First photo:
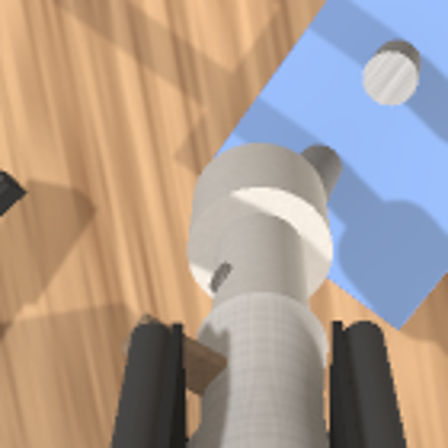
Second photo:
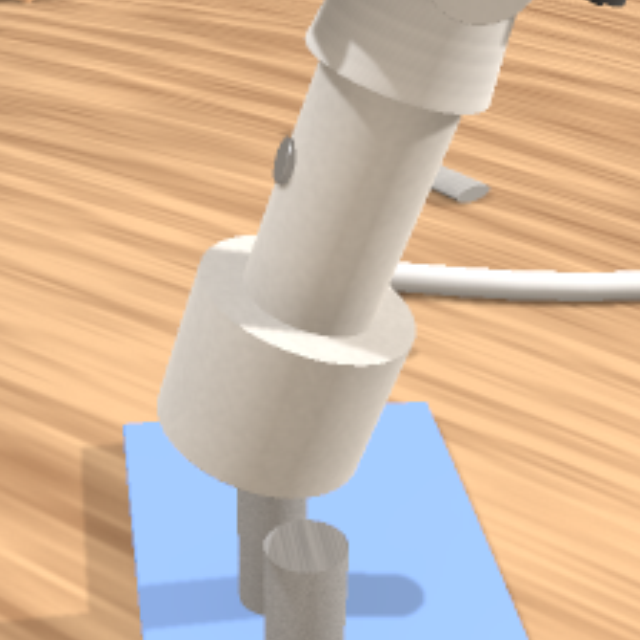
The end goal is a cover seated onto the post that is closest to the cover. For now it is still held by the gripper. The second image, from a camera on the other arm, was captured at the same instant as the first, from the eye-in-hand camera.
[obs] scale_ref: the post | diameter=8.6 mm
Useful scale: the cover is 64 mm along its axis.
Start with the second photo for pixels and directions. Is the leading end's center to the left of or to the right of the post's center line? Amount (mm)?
4.7 mm left
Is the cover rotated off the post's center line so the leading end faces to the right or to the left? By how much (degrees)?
17° left
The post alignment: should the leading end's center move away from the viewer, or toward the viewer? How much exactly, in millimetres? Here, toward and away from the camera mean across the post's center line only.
1.0 mm away
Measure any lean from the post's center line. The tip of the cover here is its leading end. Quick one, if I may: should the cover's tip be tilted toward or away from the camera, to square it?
Toward
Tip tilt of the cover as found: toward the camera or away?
As found, the tip is tilted 3° away from the camera.
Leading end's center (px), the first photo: [259, 202]
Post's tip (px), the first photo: [299, 198]
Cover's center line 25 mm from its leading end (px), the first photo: [260, 291]
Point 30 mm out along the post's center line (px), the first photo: [269, 246]
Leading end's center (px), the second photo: [258, 429]
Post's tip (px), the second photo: [306, 545]
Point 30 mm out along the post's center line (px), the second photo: [312, 278]
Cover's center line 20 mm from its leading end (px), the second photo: [327, 249]
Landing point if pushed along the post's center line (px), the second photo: [259, 551]
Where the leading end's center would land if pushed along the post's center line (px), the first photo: [274, 182]
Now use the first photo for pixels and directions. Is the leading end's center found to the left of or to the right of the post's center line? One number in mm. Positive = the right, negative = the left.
-4.1
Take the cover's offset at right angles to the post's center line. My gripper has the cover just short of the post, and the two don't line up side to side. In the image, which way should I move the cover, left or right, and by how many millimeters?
Right, 4.1 mm
